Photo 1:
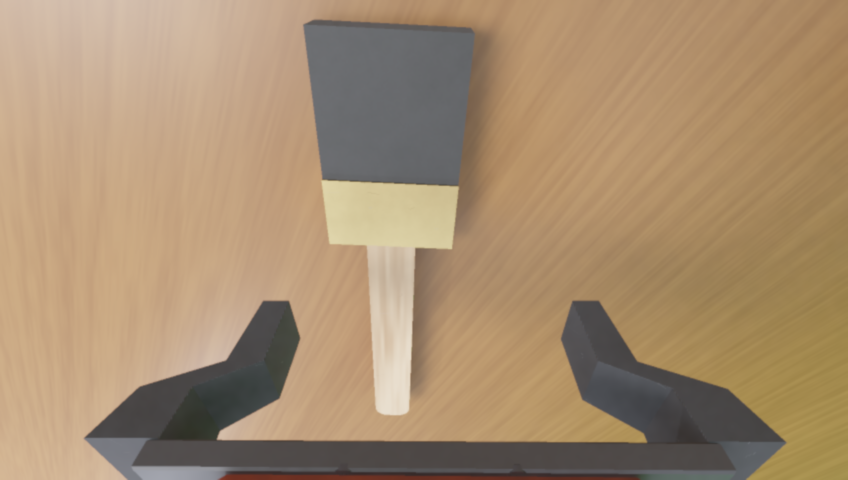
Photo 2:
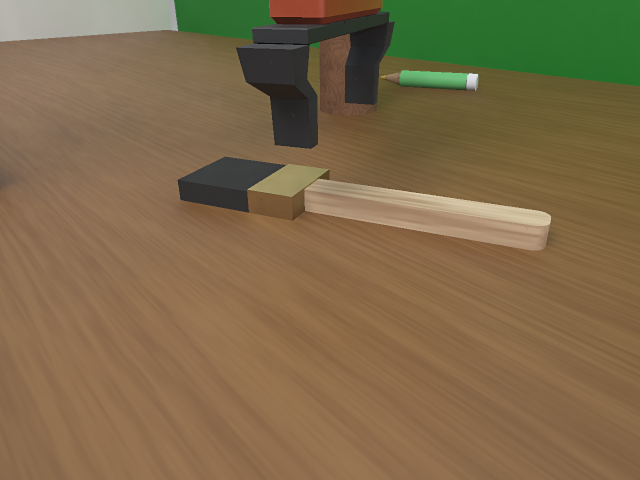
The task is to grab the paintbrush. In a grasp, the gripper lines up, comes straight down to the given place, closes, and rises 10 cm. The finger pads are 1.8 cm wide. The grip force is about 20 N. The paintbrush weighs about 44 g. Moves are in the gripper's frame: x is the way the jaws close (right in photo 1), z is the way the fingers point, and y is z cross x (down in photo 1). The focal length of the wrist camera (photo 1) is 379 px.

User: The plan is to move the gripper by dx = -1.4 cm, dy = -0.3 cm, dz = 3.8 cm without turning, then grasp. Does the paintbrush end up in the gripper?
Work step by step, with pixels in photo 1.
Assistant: Open fingertips: [285, 241] and [502, 241]
Their height above the table: 0.5 cm
Way in: clear.
The fingers overlap it by 0.8 cm from their tips.
Width at the pads: 4.5 cm
Once gripped, the pads press on it head-on.
Weight: about 44 g
Center of mass: [392, 243], 0.3 cm horizontally from the middle of where it's gripped
The pads can hold that.
Answer: Yes.

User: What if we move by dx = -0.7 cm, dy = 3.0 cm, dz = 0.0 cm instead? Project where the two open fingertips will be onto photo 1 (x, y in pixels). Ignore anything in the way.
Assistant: [292, 376] and [528, 377]

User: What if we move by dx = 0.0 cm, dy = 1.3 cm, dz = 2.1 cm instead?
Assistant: [317, 302] and [543, 303]

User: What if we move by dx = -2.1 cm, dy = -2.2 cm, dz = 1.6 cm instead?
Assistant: [229, 235] and [498, 234]

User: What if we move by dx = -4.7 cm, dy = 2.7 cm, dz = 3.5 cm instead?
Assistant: [223, 302] and [420, 302]
